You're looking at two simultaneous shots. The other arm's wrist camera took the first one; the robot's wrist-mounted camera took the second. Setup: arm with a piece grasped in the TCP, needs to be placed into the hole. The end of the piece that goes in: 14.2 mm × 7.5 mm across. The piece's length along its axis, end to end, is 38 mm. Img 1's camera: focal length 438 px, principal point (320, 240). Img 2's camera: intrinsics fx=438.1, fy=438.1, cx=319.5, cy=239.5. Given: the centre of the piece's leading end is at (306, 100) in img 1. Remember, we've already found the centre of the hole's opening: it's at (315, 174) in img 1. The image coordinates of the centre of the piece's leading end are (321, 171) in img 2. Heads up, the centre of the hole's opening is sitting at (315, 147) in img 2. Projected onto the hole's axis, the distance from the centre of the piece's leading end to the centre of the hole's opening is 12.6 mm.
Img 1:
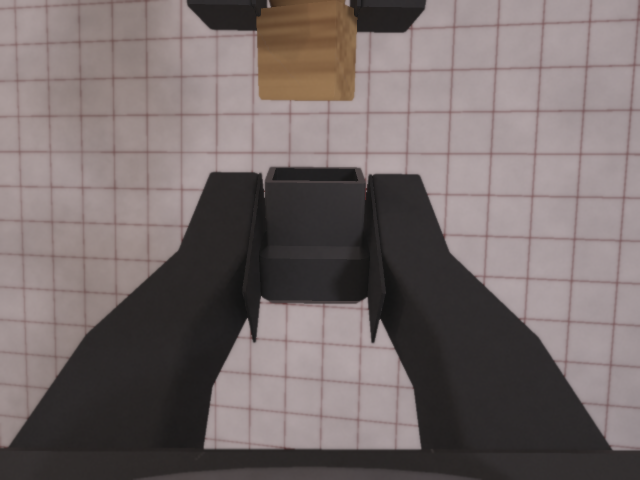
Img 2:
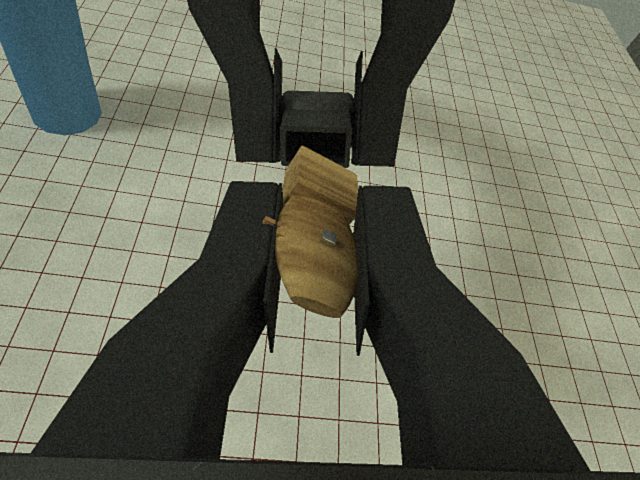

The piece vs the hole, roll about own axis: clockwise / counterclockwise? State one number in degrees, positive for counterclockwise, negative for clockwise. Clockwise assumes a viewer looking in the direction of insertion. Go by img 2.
-29
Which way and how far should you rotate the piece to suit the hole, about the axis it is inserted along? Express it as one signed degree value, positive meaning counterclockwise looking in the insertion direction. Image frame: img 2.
+29°
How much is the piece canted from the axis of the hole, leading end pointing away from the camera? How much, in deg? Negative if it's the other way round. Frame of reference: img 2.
-7
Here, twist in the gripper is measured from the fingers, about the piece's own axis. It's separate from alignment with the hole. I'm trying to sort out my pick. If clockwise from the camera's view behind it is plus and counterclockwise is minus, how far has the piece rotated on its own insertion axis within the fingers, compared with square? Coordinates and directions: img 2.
29°
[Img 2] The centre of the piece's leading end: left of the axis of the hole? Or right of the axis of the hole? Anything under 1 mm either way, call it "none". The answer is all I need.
right
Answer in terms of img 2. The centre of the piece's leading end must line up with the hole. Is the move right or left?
left
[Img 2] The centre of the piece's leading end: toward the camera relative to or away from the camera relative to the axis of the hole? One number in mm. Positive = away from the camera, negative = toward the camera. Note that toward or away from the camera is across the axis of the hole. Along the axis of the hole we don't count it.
-0.1
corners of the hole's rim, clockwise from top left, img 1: (275, 168), (354, 168), (358, 181), (271, 180)
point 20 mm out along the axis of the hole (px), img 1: (316, 52)
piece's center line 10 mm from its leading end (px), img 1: (306, 35)
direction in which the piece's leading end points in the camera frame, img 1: [-0.01, 0.96, 0.29]
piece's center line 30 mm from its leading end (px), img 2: (317, 270)
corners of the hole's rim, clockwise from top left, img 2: (285, 131), (346, 133), (344, 163), (285, 161)
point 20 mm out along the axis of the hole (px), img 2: (313, 187)
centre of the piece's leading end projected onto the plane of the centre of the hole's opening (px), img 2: (322, 147)
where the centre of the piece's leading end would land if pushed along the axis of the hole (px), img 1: (306, 174)
